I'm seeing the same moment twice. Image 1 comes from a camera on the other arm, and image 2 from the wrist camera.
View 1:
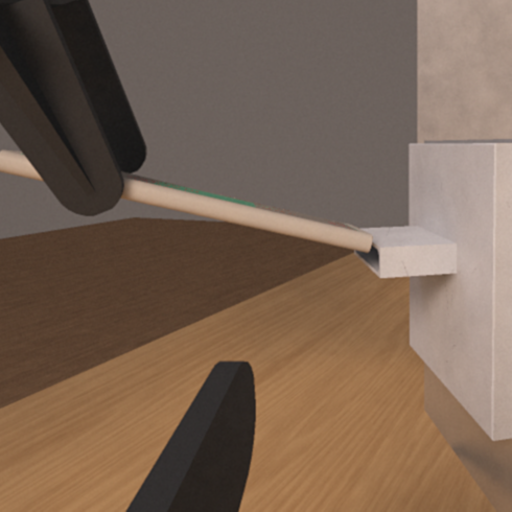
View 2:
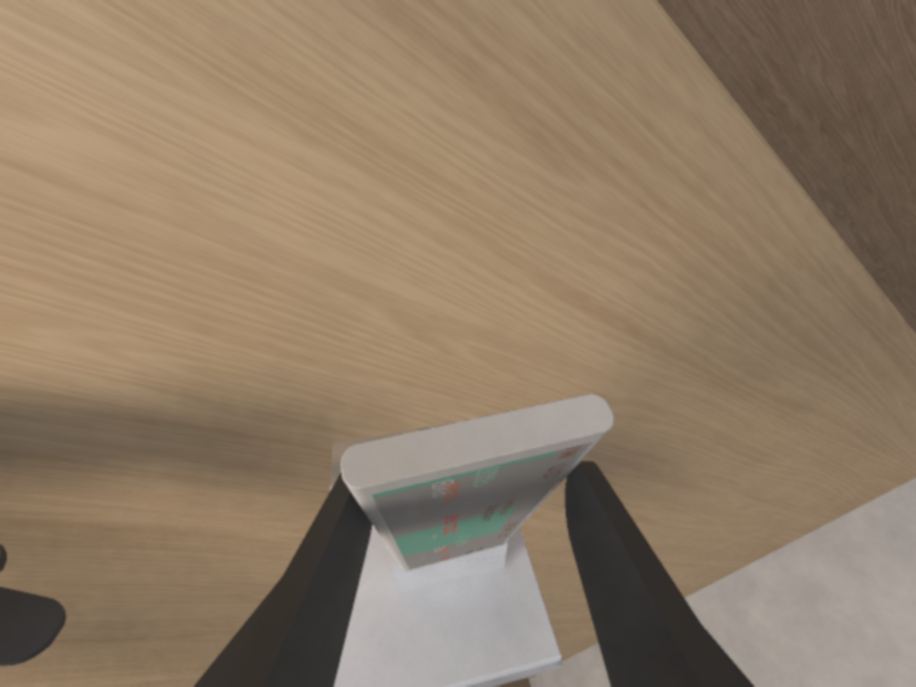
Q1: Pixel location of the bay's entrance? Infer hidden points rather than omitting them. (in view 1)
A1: x=365, y=251

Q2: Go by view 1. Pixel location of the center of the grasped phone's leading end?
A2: x=359, y=237

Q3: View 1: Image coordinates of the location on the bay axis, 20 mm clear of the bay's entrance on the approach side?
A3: x=321, y=253

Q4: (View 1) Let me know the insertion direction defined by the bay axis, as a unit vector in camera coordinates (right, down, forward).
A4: [0.97, -0.03, 0.25]

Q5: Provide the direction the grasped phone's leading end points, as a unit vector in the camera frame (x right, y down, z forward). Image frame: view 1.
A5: [0.94, 0.23, 0.26]

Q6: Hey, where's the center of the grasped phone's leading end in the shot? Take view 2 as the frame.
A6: x=454, y=549

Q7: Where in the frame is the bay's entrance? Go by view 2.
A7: x=448, y=539

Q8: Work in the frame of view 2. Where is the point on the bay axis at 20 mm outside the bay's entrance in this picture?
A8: x=447, y=519

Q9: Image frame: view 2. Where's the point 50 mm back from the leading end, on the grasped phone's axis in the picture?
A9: x=459, y=528

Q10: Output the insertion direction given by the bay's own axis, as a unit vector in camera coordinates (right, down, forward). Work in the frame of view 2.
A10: [0.01, 0.76, 0.65]

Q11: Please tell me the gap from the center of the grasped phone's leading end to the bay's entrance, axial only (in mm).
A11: 2.7 mm

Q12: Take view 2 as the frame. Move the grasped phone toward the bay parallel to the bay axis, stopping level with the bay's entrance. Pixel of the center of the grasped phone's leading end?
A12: x=454, y=551

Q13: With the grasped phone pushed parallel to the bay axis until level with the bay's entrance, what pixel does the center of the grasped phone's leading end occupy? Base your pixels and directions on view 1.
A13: x=364, y=237

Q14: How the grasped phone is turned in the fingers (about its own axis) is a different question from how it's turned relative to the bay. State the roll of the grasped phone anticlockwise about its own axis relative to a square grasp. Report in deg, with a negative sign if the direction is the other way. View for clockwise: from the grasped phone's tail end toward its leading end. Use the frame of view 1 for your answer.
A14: +14.8

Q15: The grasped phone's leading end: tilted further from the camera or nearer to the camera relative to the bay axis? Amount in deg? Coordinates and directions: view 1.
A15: further, 2.3°

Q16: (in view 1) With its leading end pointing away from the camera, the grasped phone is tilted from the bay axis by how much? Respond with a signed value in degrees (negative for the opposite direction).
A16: +2.3

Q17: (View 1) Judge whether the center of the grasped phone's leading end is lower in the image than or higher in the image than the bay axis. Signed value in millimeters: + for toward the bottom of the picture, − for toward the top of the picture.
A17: -6.1

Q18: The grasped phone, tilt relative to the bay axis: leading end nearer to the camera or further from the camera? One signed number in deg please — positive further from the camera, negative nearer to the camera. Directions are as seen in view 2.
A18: +15.1

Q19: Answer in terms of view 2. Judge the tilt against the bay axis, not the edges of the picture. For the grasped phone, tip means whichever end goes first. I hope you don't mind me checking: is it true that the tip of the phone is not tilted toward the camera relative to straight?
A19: Yes

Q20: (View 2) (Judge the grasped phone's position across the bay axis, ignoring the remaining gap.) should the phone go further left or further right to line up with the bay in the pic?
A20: further left

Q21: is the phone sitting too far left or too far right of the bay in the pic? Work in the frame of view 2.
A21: too far right
